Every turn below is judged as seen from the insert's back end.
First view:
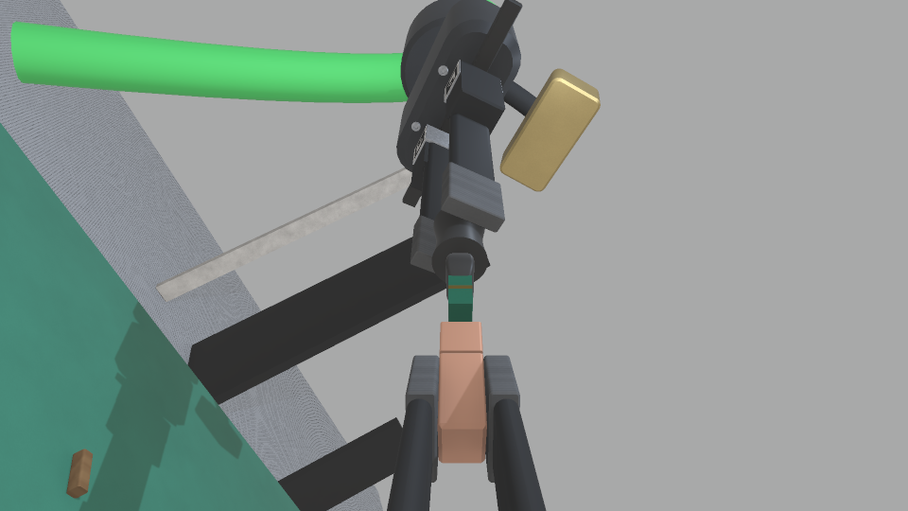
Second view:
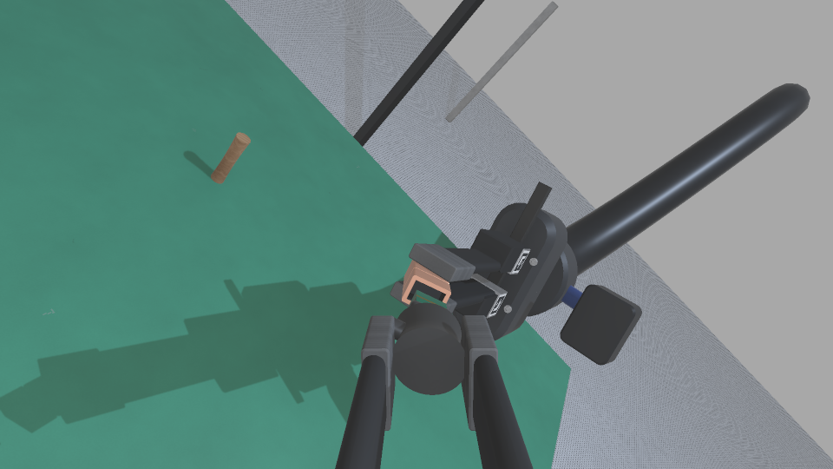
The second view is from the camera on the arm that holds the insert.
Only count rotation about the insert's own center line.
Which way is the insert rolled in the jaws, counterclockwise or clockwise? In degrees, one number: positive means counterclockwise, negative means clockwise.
-27
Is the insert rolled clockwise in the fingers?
yes
